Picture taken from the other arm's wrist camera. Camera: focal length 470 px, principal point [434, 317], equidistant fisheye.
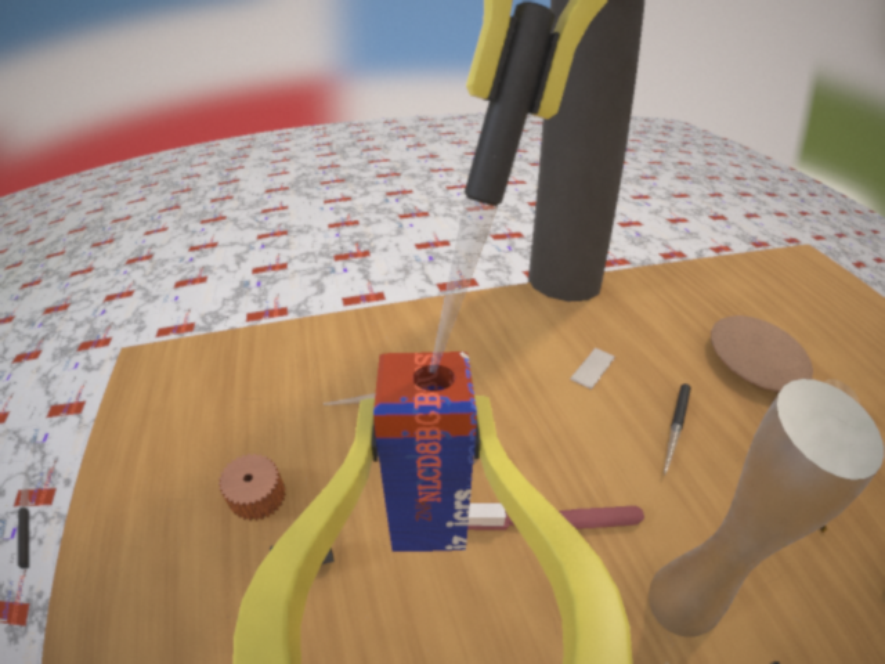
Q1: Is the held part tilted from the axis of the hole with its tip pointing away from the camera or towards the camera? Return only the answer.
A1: towards
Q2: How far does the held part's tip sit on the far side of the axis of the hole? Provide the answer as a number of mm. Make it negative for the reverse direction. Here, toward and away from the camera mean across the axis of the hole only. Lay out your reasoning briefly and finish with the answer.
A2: Tip at [432, 370], hole at [433, 377]
Gap along the axis ≈ 0.4 mm
Pushed straight in, it lands at [432, 372]
Its miss has a component of 5.3 px away from the camera
Scale that way ≈ 2.37 px/mm
Offset = 5.3 / 2.37 = 2.2 mm
Final answer: 2.2
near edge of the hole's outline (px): [434, 391]
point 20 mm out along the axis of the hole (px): [433, 311]
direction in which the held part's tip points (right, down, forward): [-0.25, 0.90, 0.36]
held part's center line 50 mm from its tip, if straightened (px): [431, 183]
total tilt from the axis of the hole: 18°
